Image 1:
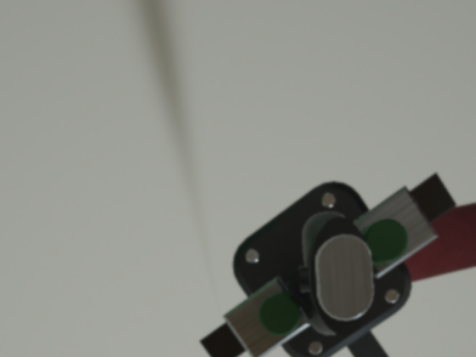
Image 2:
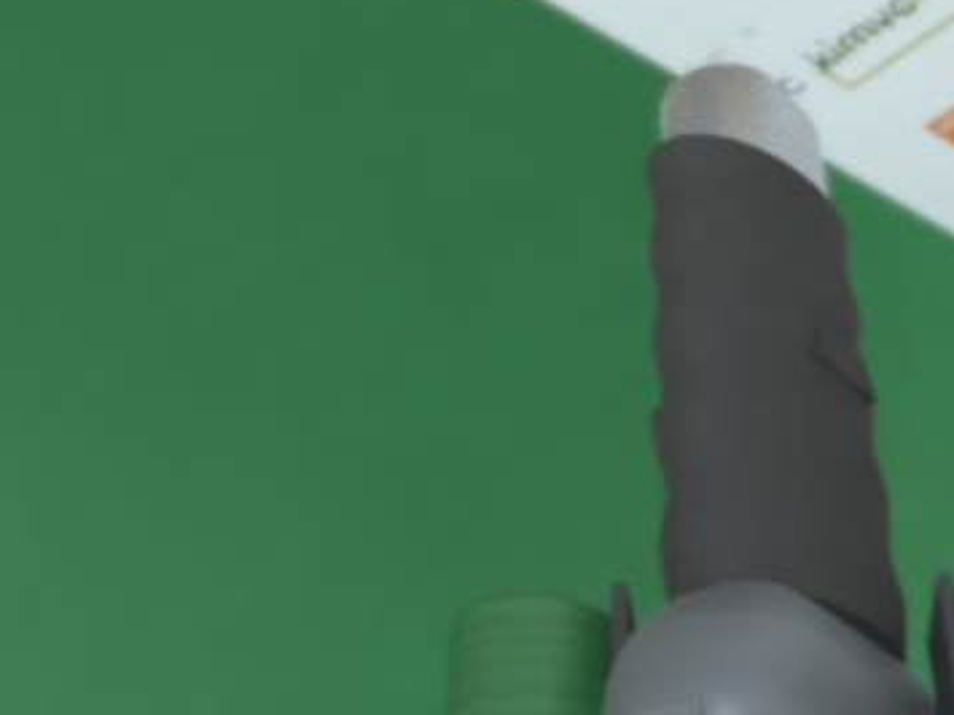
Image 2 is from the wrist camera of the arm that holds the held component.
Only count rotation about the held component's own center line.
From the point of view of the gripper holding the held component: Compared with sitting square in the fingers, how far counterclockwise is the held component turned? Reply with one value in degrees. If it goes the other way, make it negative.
+29.5

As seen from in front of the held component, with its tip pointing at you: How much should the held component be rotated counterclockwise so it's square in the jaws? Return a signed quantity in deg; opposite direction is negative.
+29.5

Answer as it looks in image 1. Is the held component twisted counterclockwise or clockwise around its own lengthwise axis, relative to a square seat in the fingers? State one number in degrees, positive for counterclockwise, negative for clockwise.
-29.5

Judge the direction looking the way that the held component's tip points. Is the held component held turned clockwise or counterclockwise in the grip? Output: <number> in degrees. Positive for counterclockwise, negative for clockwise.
+29.5
